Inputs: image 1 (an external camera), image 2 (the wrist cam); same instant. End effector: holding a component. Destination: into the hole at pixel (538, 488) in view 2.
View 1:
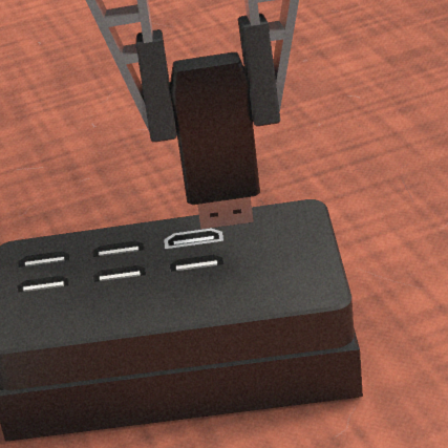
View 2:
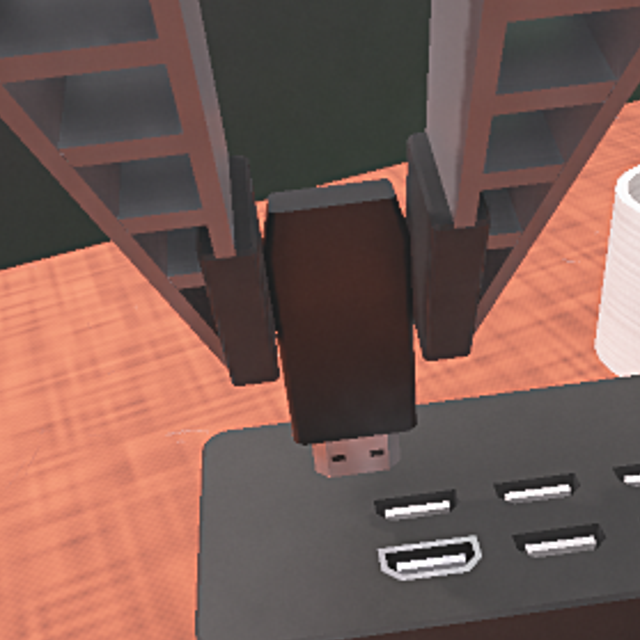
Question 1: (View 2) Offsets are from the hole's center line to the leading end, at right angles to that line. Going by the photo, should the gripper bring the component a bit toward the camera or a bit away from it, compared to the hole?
A bit away from the camera, 6.9 mm.

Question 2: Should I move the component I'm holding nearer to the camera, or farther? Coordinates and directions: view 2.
I should move it farther.

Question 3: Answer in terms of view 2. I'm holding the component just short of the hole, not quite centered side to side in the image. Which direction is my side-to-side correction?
Rightward.
